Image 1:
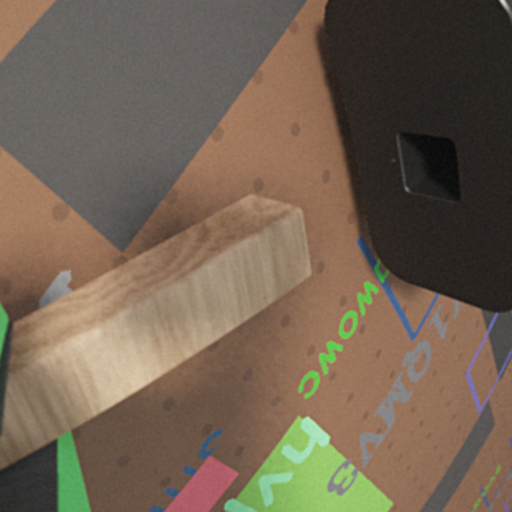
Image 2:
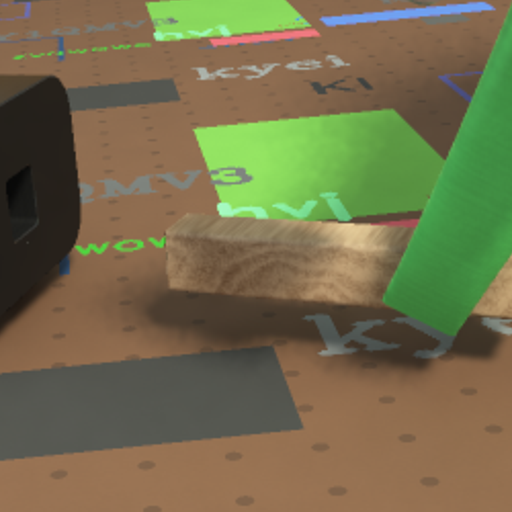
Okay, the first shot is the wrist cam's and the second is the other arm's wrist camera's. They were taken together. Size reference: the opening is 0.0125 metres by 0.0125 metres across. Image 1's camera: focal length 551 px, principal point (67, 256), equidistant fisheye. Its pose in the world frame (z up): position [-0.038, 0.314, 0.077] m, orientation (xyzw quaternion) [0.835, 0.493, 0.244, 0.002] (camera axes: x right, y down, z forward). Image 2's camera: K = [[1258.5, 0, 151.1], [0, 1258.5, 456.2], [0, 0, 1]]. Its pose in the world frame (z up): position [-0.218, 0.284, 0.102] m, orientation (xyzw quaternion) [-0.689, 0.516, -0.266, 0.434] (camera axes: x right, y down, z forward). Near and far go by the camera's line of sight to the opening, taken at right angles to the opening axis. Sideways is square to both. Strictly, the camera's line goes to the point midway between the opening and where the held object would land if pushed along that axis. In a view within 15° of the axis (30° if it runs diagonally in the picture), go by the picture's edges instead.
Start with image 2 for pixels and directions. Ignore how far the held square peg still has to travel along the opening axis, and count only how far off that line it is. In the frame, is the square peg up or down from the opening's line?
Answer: It's down from the line in the frame.
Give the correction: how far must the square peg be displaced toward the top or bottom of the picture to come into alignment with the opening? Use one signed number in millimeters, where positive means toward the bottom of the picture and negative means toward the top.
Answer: -8.5 mm
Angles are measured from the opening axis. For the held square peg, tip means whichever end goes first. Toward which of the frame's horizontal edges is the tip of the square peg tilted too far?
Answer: Toward the top edge
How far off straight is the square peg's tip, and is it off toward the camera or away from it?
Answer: 4°, away from the camera
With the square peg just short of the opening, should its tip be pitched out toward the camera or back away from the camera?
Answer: Out toward the camera
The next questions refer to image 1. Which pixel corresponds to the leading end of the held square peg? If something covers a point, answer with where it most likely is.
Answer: (280, 234)
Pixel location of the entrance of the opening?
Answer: (428, 167)
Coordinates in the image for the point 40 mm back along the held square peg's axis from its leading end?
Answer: (62, 364)
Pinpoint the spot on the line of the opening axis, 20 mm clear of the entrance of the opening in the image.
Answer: (372, 219)
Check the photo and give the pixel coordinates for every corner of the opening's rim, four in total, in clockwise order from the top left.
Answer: (396, 132), (453, 140), (459, 203), (406, 191)
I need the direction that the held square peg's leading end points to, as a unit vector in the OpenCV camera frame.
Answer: [0.86, -0.44, 0.27]
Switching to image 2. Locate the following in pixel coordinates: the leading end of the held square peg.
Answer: (178, 251)
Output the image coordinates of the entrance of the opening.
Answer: (22, 203)
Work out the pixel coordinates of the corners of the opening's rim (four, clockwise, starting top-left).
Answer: (5, 182), (31, 164), (38, 222), (14, 243)
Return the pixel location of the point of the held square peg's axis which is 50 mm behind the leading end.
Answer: (431, 270)
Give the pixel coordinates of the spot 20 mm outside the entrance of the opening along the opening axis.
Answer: (113, 205)
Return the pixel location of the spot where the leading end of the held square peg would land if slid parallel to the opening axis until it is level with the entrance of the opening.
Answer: (21, 245)
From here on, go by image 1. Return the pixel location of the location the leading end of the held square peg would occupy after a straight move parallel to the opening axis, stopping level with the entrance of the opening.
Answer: (392, 145)
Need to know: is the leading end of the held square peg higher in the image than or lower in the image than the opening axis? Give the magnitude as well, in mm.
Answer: higher, 7.5 mm
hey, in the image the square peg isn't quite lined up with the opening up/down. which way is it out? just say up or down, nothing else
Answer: up
